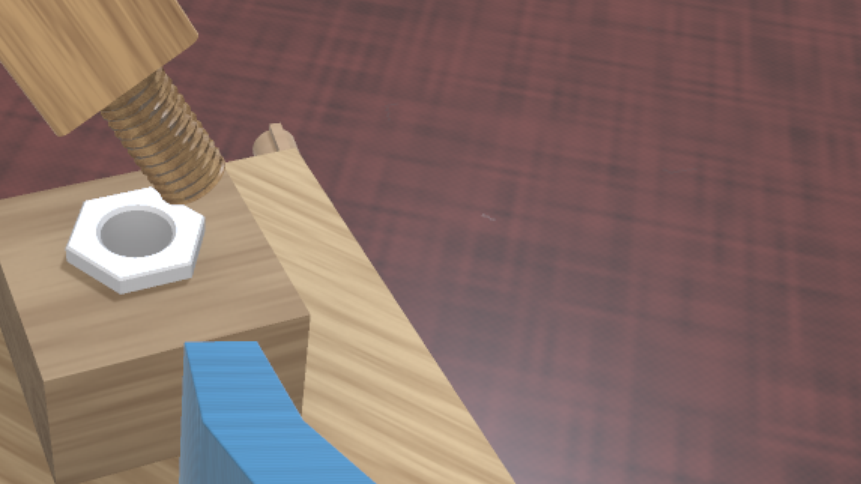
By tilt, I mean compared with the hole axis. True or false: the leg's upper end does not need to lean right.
false
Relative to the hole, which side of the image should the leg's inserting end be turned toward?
Left
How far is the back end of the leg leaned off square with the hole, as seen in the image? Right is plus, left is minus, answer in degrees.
-30°
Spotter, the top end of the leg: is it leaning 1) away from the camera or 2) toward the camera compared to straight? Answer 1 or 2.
1
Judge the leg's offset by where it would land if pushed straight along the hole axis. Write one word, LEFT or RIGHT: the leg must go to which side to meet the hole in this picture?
LEFT
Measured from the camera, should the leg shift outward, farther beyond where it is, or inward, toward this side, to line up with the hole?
Outward
